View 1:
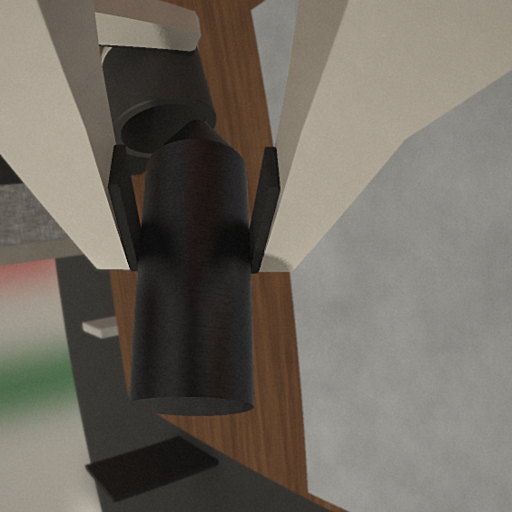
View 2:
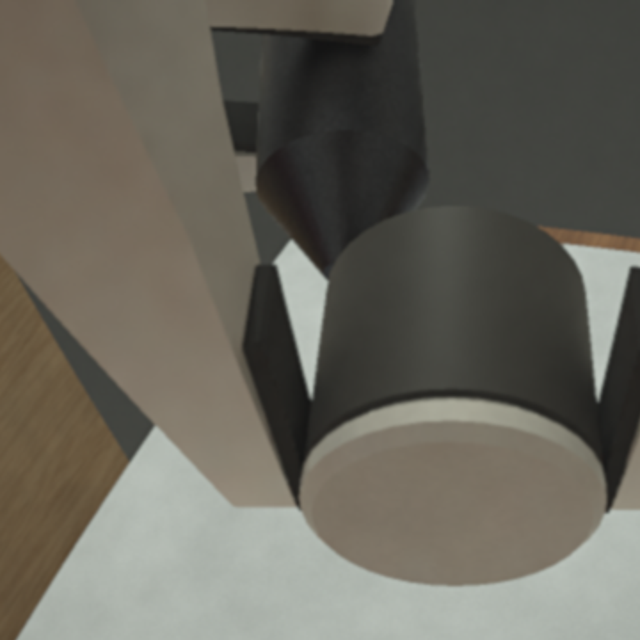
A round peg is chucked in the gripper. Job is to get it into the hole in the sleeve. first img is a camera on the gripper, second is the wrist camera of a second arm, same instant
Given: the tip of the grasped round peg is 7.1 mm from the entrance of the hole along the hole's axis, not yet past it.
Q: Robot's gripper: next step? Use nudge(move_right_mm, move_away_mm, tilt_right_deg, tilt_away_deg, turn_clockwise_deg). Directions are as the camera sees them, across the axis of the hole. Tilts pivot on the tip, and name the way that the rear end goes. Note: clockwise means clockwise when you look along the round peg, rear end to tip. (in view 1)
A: nudge(-7.1, 9.5, 11, 10, 0)
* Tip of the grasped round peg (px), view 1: (197, 127)
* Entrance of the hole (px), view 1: (164, 130)
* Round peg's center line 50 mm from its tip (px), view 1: (192, 374)
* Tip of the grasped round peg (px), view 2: (345, 273)
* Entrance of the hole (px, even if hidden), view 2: (456, 301)
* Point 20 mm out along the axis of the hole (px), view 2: (458, 171)
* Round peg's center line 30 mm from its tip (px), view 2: (340, 65)
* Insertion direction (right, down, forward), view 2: [-0.01, 0.86, -0.52]
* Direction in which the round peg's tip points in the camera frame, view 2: [0.09, 0.95, -0.29]
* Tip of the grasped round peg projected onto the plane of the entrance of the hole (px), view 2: (338, 323)
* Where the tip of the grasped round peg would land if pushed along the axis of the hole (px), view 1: (190, 100)
